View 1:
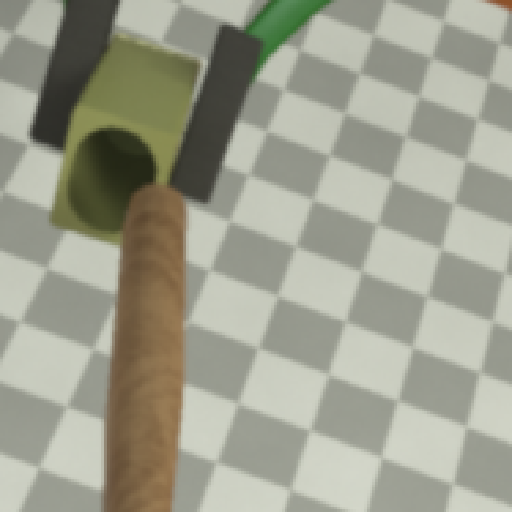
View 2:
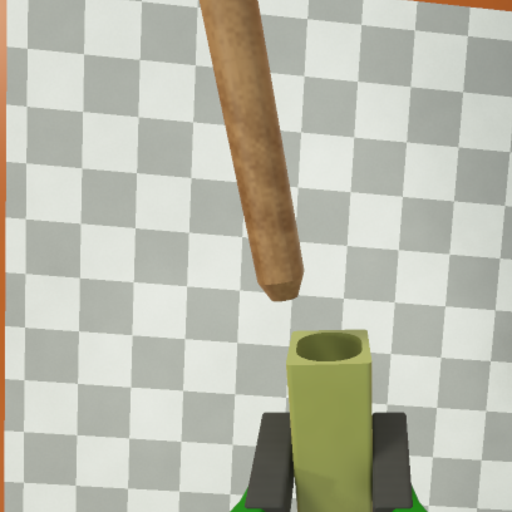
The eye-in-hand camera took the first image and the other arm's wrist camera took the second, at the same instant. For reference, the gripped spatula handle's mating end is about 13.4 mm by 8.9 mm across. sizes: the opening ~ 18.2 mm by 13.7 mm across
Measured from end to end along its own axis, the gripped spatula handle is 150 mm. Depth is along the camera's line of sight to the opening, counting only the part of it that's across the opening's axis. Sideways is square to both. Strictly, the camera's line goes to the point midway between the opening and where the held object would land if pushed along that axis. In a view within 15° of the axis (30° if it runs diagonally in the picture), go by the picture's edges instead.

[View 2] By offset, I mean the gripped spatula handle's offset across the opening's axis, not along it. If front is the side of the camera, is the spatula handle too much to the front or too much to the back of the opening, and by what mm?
Too much to the front, 1.9 mm.
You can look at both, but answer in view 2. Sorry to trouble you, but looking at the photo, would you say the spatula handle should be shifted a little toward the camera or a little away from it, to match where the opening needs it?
away
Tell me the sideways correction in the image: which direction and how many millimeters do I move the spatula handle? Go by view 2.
Right, 8.4 mm
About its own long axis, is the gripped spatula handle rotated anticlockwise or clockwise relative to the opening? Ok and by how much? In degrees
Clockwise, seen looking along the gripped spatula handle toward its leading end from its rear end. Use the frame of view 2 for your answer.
0 degrees
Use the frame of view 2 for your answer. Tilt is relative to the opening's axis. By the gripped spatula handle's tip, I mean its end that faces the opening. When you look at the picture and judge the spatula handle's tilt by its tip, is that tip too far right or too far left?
The tip is too far right.
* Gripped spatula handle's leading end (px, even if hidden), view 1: [155, 212]
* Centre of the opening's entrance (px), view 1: [111, 181]
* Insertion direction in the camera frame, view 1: [0.09, -0.62, 0.78]
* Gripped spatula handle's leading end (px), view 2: [285, 296]
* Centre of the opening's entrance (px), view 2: [329, 346]
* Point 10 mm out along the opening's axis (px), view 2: [327, 299]
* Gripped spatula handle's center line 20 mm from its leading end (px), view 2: [264, 188]
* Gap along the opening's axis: 11.4 mm
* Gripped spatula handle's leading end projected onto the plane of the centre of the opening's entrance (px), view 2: [289, 351]
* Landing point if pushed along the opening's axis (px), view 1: [164, 183]
